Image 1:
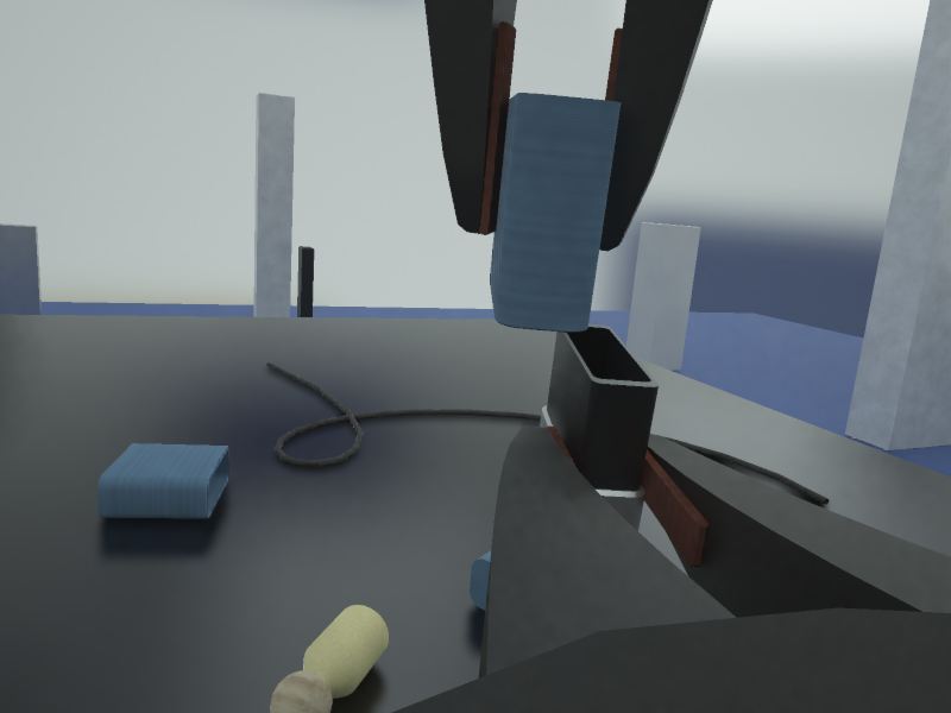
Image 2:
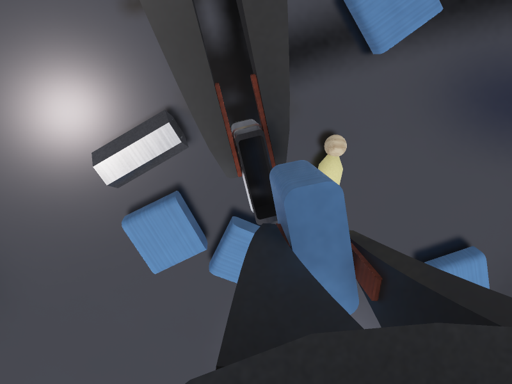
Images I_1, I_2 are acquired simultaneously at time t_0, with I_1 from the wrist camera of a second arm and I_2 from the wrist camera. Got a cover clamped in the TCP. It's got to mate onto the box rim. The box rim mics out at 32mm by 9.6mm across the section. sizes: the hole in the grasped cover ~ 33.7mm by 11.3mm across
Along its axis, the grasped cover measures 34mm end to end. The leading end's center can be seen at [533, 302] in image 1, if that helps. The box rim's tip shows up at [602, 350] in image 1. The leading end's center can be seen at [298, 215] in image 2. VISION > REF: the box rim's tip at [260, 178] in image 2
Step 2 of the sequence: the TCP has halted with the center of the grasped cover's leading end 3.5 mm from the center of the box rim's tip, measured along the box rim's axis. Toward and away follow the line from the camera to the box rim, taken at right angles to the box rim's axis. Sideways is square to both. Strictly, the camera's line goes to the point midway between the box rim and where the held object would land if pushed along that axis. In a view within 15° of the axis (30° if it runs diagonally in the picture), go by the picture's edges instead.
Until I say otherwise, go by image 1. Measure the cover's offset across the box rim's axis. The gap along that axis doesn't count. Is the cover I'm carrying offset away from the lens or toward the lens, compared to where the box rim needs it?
It's offset away from the lens.
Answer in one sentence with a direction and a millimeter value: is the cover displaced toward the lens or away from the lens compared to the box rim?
It is displaced 12.5 mm away from the lens.
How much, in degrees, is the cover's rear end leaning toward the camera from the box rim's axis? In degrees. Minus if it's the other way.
0
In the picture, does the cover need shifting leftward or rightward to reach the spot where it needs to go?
It needs shifting rightward.
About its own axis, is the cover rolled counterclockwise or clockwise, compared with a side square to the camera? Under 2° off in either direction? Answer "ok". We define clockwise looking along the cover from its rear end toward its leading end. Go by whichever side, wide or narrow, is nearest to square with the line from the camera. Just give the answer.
counterclockwise
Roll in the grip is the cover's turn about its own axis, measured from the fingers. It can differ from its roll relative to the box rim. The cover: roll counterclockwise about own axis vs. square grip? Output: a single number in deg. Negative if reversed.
17
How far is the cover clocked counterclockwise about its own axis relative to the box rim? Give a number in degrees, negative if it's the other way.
-2
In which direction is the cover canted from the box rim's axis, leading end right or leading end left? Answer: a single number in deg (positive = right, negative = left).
0
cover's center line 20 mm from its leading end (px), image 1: [546, 187]
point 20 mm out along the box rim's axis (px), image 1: [621, 224]
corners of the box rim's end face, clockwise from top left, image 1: [556, 321], [608, 325], [661, 387], [593, 382]
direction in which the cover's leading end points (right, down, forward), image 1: [-0.09, 0.95, 0.31]
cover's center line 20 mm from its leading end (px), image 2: [311, 236]
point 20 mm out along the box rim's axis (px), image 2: [265, 192]
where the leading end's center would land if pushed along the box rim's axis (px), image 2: [296, 212]
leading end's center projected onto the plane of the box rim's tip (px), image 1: [530, 321]
